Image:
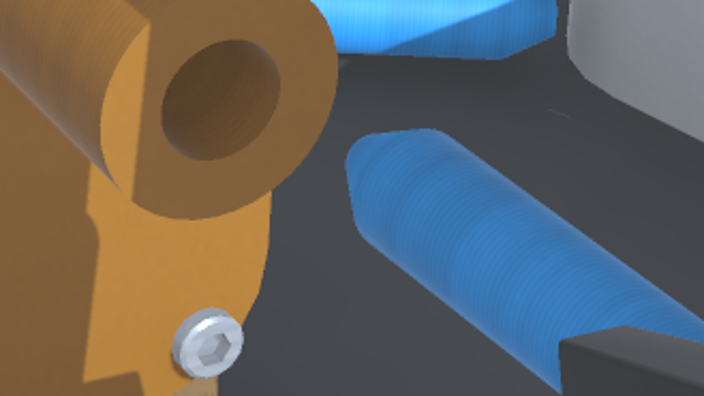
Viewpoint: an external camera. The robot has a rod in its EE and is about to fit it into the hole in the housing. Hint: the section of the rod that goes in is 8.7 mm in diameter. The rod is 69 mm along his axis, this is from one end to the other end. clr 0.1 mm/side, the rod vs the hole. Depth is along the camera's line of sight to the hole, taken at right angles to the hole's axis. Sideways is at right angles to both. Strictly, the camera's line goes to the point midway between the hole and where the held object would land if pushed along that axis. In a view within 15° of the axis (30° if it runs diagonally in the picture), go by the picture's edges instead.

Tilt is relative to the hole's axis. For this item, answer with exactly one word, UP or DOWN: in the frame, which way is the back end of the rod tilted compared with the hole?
UP
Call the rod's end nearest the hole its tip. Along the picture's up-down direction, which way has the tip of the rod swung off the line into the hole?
Downward
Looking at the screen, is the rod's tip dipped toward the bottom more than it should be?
Yes
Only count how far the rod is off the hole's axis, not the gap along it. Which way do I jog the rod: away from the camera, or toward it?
toward
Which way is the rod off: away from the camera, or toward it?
away
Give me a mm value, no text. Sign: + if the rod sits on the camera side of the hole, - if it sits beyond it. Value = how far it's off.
-6.0
